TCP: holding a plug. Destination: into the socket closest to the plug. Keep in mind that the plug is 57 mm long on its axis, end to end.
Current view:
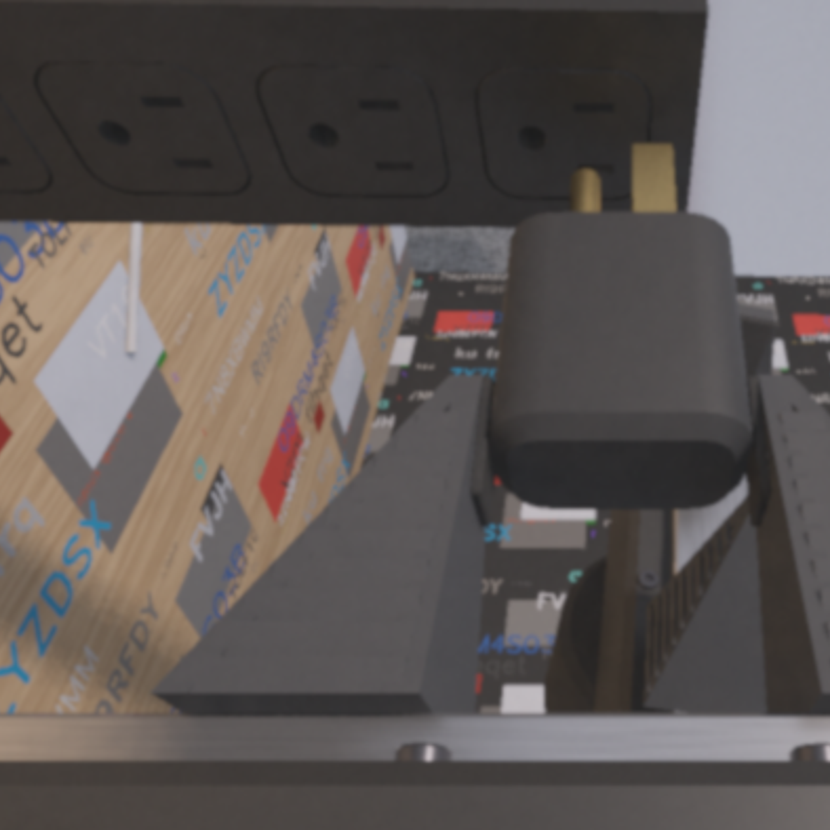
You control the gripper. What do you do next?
Move the plug 10 mm to the left and 1 mm further from the camera. Then slide it straight in.
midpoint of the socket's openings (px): (565, 139)
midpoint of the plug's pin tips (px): (620, 178)
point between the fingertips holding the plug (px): (620, 395)
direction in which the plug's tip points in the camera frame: [0.00, -0.82, 0.57]
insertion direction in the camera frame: [0.00, -0.82, 0.57]
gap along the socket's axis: 11 mm
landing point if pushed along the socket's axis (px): (620, 137)
